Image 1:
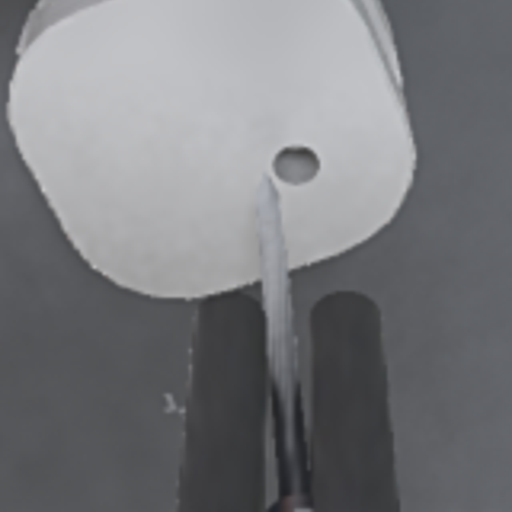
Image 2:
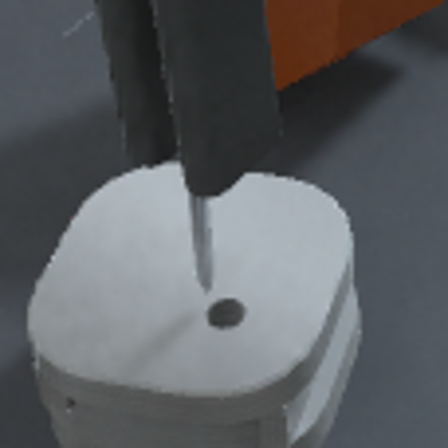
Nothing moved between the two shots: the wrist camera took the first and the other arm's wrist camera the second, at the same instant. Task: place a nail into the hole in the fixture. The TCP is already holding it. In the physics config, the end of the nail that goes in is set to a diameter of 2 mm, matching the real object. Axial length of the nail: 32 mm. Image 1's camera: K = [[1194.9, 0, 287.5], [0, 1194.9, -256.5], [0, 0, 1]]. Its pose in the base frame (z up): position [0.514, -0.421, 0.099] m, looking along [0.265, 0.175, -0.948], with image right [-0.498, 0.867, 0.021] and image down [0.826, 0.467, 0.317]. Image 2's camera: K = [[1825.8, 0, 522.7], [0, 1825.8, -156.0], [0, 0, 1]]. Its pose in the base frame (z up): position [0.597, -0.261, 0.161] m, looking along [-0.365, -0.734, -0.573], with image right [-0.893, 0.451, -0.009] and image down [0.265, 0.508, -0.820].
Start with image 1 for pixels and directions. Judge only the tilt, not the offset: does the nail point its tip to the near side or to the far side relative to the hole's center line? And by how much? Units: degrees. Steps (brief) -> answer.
If it were straight, the nail would be seen about 38° from end-on
It's seen about 38° from end-on
Its back end leans 38 - 38 = 0°
Answer: 0 deg
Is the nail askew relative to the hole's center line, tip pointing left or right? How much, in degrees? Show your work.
Tip at (265, 172)
20 mm back along its center line: (283, 368)
If it were straight, that would be at (266, 370)
The difference has a component of 17.6 px right
At about 15.03 px/mm, that's 17.6 / 15.03 = 1.2 mm
Its back end leans asin(1.2 / 20) = 3° that way, so its tip points left
Answer: 3 deg left
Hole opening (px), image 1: (296, 165)
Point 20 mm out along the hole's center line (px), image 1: (304, 357)
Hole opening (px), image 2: (225, 313)
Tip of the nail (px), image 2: (207, 293)
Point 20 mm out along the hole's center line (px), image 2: (204, 172)
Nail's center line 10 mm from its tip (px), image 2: (200, 226)
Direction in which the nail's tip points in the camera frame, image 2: [-0.04, 0.80, 0.60]
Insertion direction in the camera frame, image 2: [0.01, 0.82, 0.57]
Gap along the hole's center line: 1.2 mm
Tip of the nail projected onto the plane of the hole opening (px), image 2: (208, 301)
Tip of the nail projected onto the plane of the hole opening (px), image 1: (265, 163)
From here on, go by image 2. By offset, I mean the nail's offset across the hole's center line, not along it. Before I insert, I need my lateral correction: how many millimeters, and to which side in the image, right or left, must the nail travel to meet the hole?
1.5 mm, right
